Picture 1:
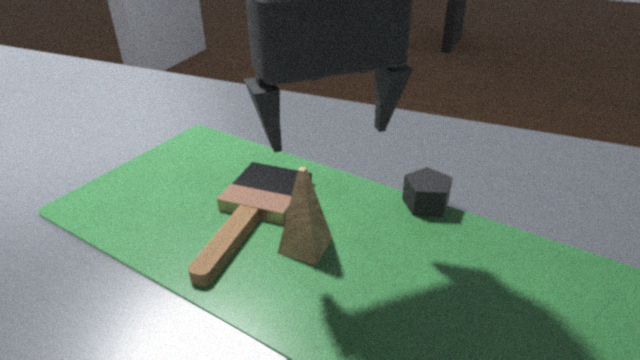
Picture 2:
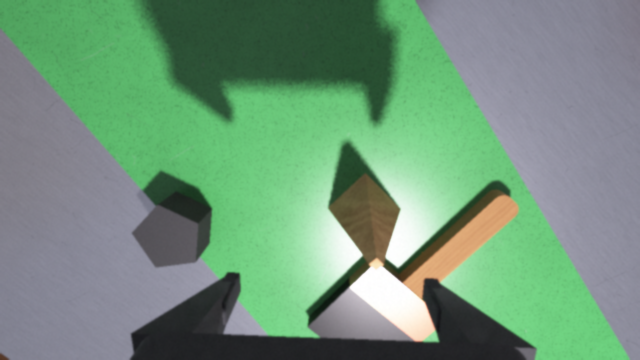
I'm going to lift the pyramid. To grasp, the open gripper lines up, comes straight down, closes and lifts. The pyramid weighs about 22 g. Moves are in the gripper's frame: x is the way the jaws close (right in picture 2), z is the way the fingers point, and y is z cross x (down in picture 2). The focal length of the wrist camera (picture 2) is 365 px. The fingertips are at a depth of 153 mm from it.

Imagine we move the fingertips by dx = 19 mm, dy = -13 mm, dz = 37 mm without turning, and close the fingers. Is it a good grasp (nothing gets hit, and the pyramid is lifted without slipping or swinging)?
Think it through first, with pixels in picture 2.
Open fingertips: [295, 221] and [446, 225]
Their height above the table: 62 mm
Way in: clear.
Between the pads: nothing. They close 5 mm to the side of it.
Answer: No

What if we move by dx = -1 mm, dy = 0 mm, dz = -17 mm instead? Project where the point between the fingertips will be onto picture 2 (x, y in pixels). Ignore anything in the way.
[326, 310]

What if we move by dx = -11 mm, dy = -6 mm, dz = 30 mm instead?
[308, 239]
